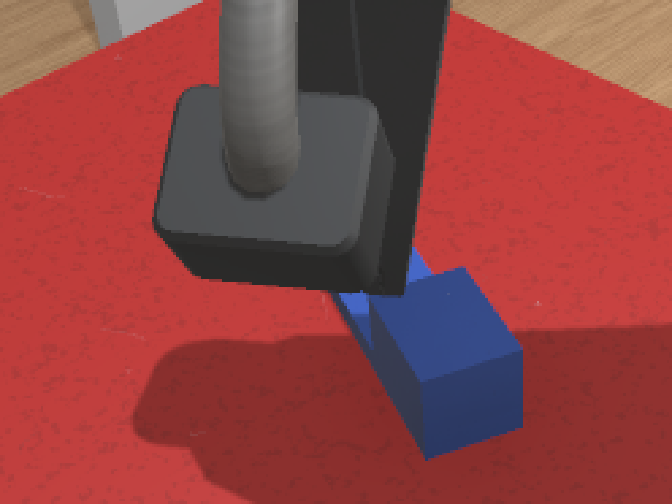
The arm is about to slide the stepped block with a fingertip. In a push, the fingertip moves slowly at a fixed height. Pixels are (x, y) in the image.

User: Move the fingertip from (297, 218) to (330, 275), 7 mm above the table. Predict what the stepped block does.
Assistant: It slides along with almost no turn.
